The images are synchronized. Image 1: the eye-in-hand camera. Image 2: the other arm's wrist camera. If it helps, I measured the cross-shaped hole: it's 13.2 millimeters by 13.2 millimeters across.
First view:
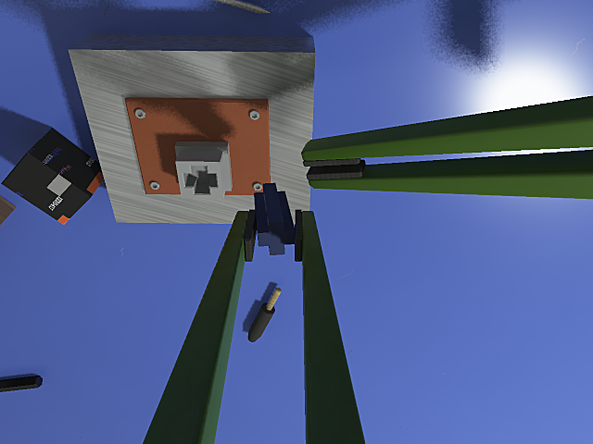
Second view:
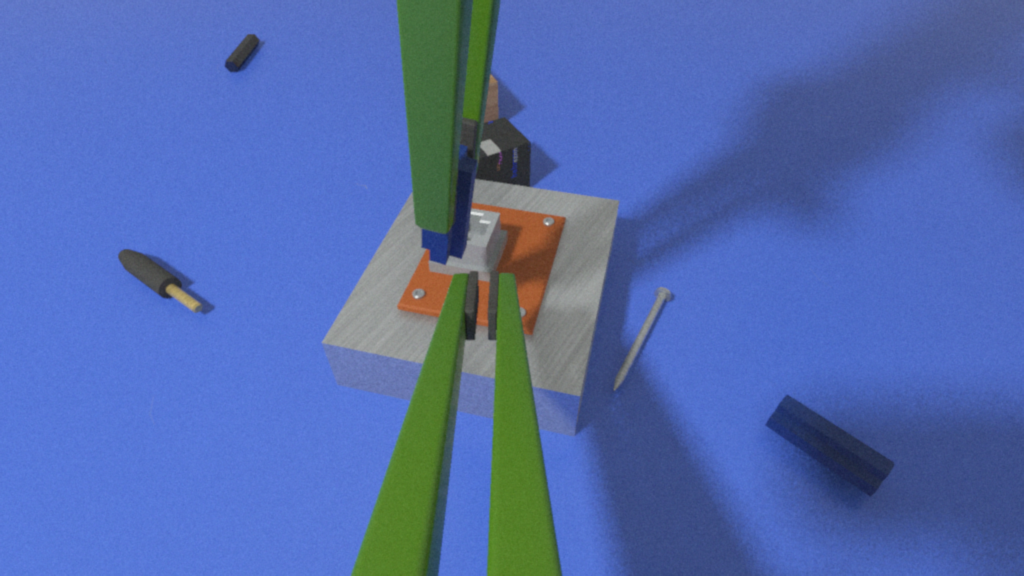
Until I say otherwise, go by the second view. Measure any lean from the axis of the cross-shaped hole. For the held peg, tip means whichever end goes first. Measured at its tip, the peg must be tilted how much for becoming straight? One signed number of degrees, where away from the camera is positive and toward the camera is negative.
-10°
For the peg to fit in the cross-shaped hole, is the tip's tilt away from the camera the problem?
Yes
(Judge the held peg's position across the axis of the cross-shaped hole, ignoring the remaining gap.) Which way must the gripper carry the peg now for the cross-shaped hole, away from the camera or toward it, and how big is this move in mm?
Away from the camera, 28.4 mm.
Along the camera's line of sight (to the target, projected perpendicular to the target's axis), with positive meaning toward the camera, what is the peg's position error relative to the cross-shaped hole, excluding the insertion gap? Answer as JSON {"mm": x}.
{"mm": 28.4}
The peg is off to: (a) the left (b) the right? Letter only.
a
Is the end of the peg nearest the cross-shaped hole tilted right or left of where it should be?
left
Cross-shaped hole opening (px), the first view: [200, 180]
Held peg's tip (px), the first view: [269, 197]
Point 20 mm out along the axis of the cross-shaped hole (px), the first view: [190, 208]
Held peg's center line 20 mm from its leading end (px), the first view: [273, 220]
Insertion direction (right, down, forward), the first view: [0.00, -0.59, 0.81]
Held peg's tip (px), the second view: [444, 247]
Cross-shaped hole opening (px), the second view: [467, 225]
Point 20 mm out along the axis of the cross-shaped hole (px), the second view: [463, 175]
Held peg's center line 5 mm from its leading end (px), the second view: [444, 235]
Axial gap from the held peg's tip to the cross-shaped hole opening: 16.9 mm
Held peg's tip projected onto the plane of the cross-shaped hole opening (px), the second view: [448, 289]
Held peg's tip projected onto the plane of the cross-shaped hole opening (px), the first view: [271, 174]
